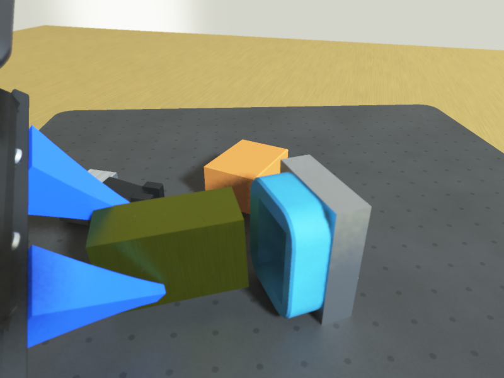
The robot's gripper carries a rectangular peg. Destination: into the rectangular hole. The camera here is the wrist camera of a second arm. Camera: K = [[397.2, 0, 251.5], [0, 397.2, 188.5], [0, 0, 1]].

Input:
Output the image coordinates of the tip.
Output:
(240, 236)
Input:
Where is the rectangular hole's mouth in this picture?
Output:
(270, 250)
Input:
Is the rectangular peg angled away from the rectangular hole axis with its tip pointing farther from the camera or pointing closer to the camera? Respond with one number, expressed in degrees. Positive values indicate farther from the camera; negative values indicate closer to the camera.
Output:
-8.2
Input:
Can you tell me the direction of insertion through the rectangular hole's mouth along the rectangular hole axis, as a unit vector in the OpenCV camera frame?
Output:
[0.93, -0.17, 0.31]
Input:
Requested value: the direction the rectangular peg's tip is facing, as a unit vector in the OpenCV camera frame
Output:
[0.97, -0.16, 0.17]
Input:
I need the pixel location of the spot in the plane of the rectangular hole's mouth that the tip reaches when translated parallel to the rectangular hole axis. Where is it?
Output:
(258, 232)
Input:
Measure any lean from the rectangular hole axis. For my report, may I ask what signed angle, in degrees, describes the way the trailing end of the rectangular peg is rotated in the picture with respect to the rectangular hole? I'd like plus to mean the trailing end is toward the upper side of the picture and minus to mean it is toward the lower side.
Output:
+2.5°
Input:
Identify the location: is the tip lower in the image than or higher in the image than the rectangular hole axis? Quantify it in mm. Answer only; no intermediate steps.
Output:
8.4 mm higher
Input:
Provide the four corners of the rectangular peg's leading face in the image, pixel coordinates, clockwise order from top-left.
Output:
(231, 186), (244, 219), (248, 286), (236, 249)
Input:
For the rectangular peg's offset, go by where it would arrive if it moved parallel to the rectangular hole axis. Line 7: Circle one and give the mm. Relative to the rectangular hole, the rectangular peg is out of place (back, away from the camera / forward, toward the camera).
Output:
Back, away from the camera, 9.5 mm
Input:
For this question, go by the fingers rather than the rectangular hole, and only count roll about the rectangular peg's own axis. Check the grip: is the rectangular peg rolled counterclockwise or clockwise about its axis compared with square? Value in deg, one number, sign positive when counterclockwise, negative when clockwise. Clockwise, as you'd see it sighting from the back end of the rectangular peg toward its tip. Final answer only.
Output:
18.5
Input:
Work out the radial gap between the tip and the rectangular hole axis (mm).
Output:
12.7
